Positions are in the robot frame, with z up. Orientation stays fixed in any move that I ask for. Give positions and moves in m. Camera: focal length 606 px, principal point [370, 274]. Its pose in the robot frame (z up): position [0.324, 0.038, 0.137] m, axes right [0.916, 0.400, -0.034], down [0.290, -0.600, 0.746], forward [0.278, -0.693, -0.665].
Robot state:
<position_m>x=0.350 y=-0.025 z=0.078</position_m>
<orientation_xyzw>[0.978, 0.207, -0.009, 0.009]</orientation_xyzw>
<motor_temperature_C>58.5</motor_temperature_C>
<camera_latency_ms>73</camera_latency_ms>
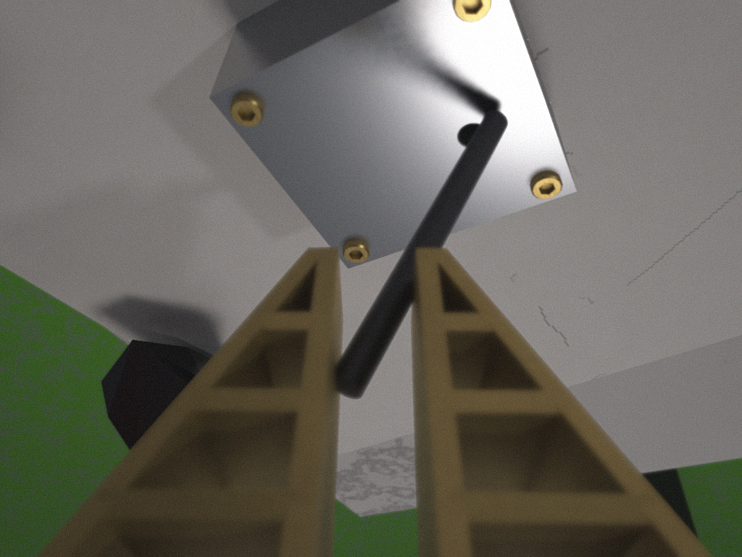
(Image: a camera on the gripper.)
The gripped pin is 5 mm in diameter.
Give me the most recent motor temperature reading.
58.5 C
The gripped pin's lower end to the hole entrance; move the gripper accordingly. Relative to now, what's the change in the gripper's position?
x=-0.001 y=-0.006 z=-0.003
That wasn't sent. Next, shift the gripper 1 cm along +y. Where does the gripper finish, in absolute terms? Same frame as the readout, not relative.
x=0.350 y=-0.015 z=0.078
